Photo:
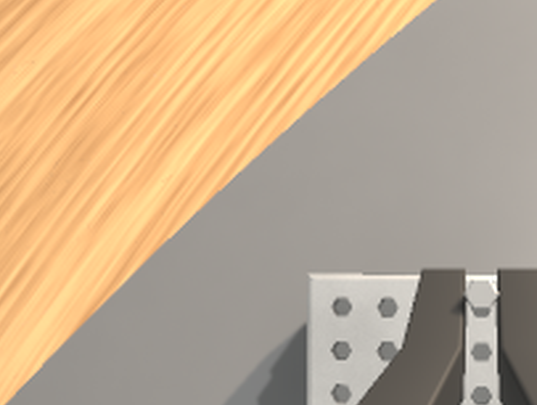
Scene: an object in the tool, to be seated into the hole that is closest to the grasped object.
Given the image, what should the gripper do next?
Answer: It's lined up and straight, so guide it straight in.
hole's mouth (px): [481, 308]
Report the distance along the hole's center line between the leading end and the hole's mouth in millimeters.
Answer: Can't tell exactly from nearly end-on: about 14 to 40 mm. A side view would help.
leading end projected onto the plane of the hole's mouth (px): [481, 308]
